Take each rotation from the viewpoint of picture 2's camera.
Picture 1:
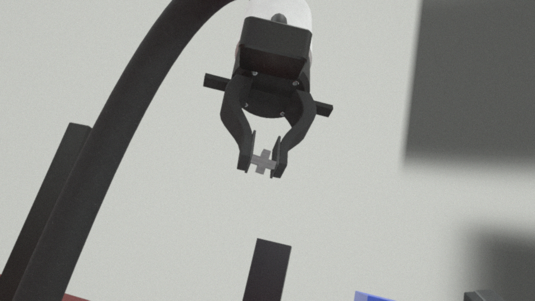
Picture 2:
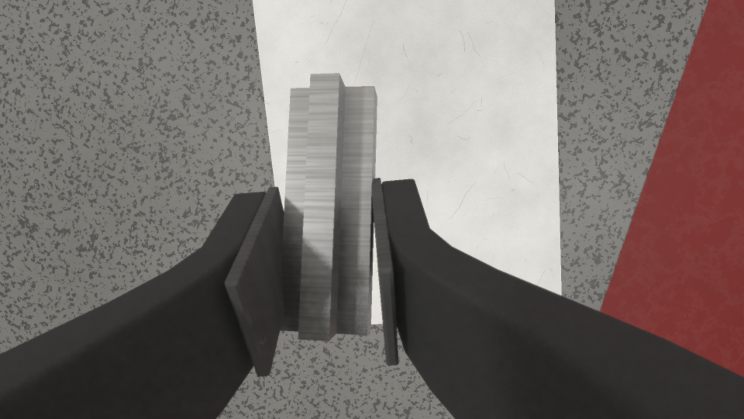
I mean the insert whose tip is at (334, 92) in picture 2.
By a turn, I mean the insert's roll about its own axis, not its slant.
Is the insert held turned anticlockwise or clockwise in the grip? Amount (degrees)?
anticlockwise, 5.9°
